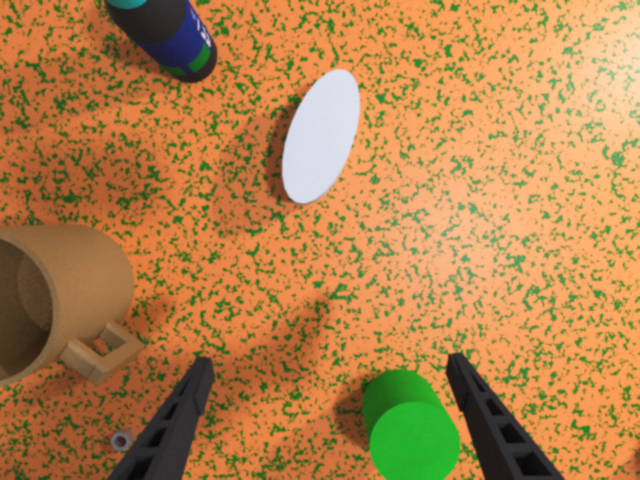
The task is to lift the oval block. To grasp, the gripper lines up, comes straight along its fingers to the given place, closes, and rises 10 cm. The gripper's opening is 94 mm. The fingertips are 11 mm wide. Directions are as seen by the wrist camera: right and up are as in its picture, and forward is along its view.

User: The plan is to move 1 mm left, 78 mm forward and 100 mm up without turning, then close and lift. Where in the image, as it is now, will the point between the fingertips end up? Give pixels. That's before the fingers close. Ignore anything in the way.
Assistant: (324, 159)

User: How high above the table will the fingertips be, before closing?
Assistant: 33 mm

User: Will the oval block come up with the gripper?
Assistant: No.

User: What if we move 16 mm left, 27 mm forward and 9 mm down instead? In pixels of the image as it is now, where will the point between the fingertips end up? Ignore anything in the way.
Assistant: (294, 365)

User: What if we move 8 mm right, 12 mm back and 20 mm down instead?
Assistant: (352, 430)

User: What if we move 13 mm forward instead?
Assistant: (328, 354)

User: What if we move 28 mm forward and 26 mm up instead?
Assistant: (327, 290)

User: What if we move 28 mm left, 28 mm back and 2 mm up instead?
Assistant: (245, 388)

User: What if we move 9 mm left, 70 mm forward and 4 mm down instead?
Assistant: (310, 331)

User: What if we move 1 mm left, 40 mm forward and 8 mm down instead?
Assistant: (325, 353)

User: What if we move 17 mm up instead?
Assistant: (329, 323)
